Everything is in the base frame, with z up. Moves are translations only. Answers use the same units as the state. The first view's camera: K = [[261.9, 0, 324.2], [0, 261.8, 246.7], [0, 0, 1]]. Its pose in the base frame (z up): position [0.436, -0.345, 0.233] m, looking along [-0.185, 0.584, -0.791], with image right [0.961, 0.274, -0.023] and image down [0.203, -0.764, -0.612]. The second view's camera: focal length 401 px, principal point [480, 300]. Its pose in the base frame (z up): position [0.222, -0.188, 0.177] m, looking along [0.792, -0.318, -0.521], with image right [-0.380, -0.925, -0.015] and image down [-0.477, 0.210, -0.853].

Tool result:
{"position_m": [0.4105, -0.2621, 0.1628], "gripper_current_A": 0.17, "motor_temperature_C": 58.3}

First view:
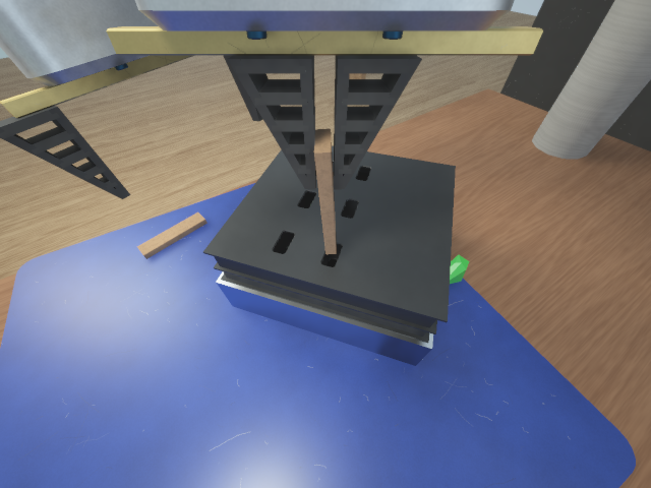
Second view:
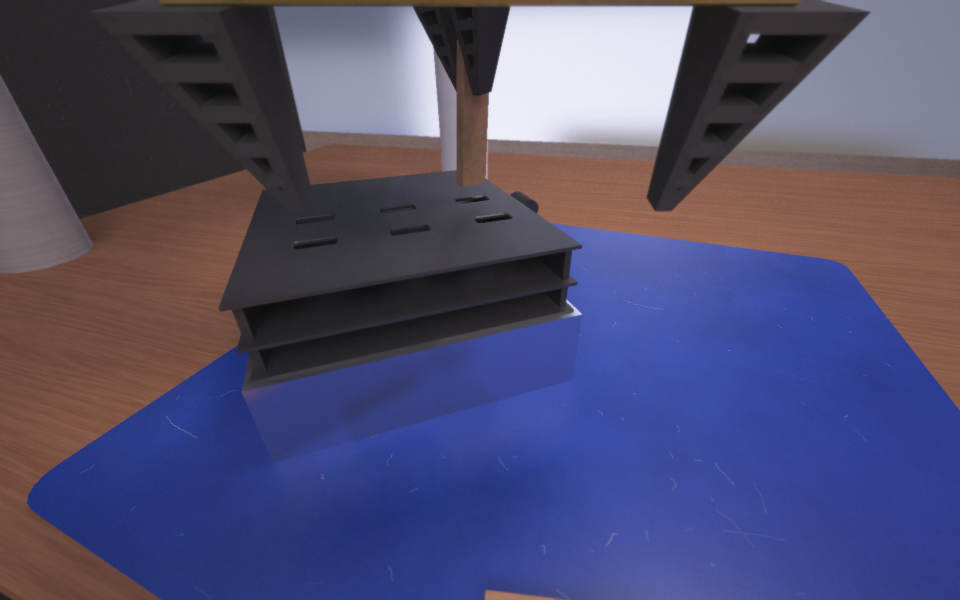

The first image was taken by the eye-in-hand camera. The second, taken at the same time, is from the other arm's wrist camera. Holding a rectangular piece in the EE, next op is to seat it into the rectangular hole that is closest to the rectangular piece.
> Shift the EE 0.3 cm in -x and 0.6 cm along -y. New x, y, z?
[0.4075, -0.2681, 0.1628]
